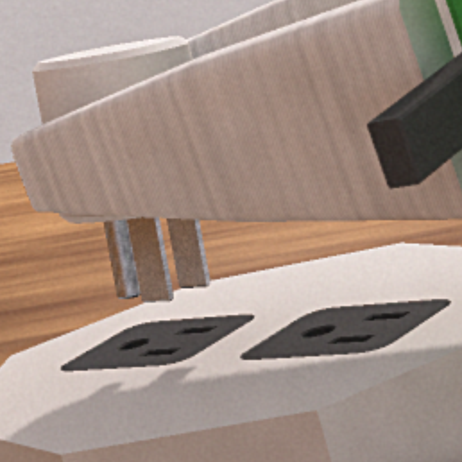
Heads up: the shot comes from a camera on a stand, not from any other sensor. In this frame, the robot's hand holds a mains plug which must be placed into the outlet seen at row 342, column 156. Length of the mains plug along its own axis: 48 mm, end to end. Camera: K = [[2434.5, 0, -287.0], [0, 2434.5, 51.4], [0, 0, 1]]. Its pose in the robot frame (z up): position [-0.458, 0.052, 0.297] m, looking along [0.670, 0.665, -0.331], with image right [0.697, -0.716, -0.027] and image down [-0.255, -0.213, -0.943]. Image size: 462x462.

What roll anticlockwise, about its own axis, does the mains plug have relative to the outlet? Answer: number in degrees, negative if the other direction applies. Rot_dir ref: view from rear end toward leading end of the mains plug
2

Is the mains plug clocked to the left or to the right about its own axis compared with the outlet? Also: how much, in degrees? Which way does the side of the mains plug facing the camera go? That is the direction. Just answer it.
2° right

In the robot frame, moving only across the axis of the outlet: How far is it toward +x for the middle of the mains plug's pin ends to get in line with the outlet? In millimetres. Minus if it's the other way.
10.8

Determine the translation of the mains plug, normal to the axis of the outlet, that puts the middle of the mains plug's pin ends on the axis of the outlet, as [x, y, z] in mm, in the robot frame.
[10.8, 11.0, -4.2]

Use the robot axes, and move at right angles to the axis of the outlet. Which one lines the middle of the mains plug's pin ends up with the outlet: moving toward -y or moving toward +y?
+y

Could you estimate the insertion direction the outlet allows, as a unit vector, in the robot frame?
[0.00, -0.36, -0.93]

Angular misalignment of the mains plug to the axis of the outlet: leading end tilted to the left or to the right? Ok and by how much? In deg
6° left

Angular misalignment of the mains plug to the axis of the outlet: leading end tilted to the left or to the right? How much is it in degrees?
6° left

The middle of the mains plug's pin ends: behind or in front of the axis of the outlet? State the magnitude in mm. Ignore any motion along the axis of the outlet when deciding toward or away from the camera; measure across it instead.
15.8 mm in front

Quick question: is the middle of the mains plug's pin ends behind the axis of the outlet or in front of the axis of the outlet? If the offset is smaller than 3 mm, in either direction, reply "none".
in front

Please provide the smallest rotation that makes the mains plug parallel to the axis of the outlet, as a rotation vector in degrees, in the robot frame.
[-2, -6, 2]
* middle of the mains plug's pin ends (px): (154, 295)
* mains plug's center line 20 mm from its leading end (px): (135, 193)
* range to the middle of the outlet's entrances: 49.6 cm
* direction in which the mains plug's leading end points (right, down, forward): [0.19, 0.98, 0.02]
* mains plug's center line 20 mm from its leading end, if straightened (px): (126, 196)
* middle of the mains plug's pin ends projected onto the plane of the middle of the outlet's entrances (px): (172, 358)
